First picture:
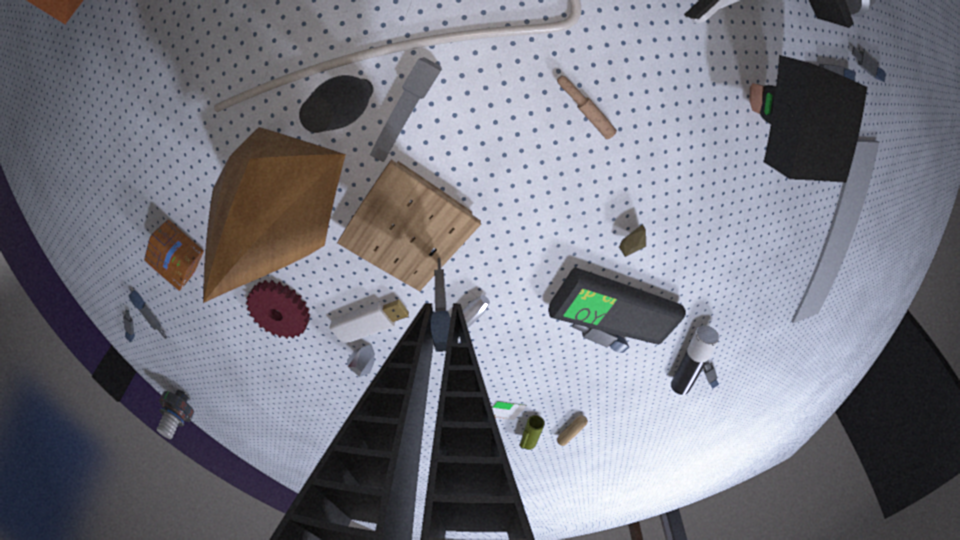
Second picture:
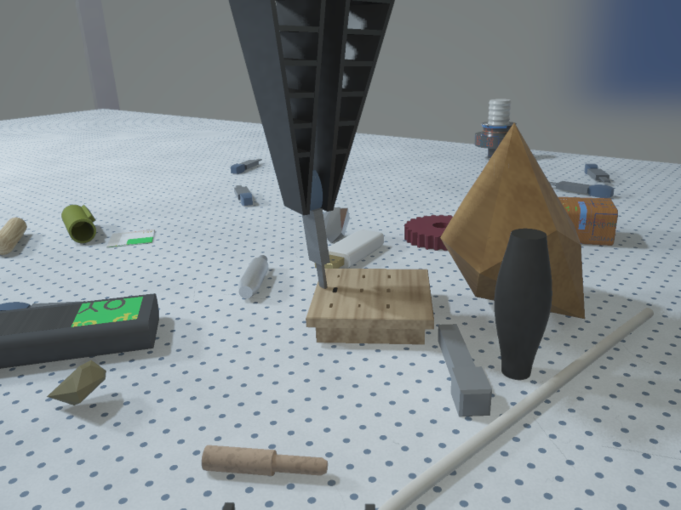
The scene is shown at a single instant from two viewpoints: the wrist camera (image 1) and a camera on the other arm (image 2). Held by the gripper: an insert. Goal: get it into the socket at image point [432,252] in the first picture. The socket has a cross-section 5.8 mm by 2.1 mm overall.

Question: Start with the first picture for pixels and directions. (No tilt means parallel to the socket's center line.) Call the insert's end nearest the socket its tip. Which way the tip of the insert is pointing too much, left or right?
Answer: It points too much to the left.
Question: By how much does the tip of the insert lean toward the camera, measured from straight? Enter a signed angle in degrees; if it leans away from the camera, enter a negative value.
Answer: 3°
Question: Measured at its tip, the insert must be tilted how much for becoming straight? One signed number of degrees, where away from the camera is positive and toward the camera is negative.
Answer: +3°
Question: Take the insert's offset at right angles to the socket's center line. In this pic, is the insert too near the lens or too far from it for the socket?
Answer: Too far
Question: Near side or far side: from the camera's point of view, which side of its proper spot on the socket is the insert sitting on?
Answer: Far side
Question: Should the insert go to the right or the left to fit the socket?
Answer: It should go to the left.
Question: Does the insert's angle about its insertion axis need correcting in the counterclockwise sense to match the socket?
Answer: No.
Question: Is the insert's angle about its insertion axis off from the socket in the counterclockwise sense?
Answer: Yes.
